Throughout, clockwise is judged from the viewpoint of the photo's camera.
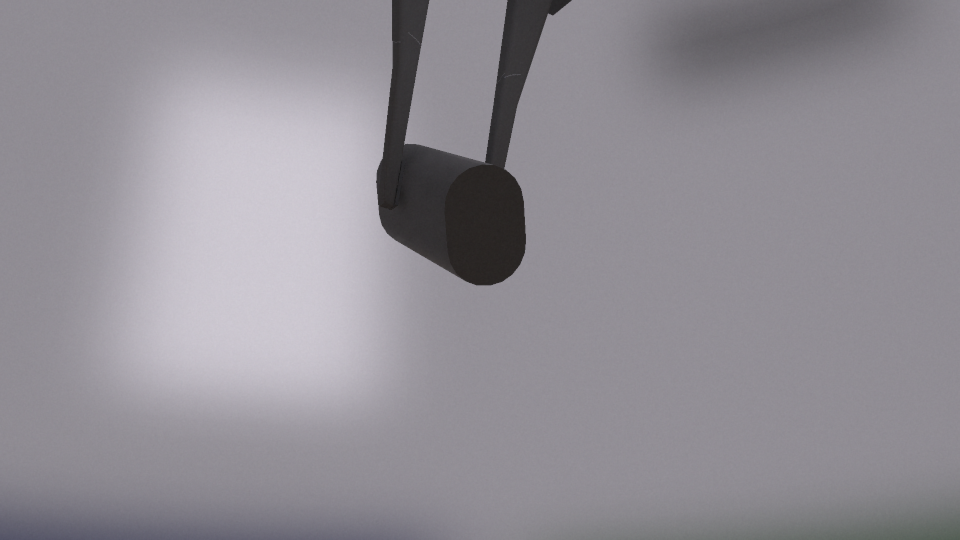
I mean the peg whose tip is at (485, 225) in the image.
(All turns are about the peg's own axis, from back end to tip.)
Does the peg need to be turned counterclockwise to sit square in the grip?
No
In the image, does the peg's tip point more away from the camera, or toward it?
Toward
